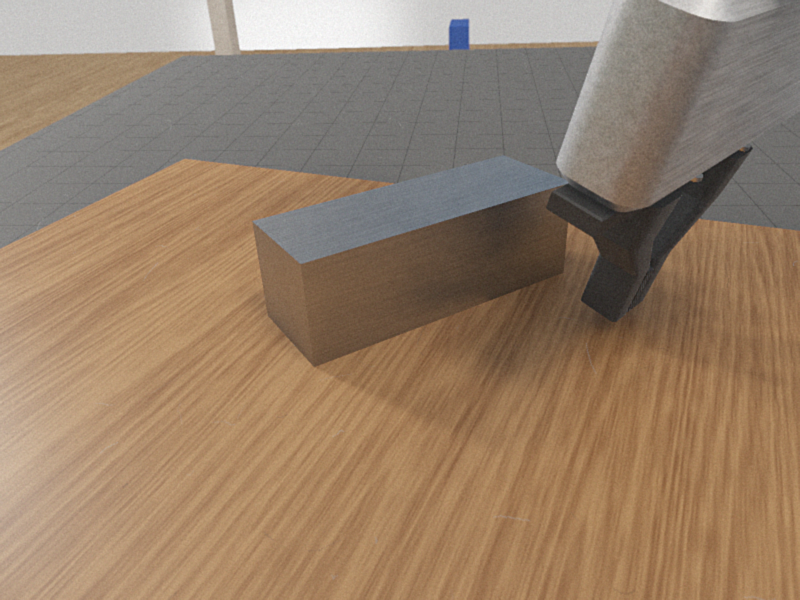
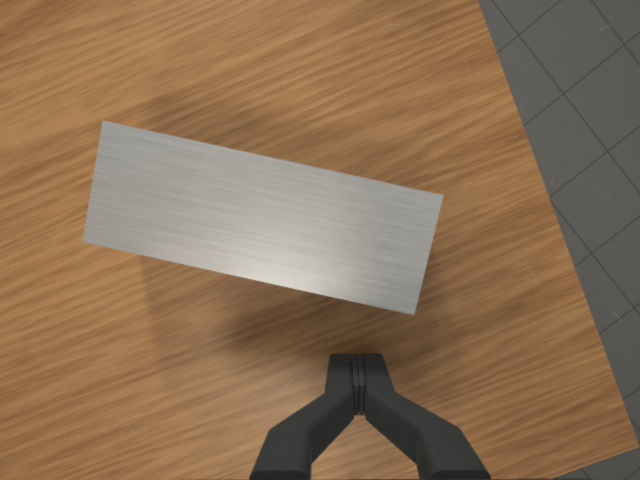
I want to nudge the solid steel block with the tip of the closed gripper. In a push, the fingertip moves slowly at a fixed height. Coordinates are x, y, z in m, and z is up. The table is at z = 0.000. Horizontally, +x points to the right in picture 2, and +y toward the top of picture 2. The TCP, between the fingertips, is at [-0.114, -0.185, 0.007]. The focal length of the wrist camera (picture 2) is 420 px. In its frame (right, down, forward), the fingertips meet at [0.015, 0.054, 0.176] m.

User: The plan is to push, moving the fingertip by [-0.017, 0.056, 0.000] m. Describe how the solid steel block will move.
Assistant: It slides, and turns counterclockwise by about 20° (seen from above).
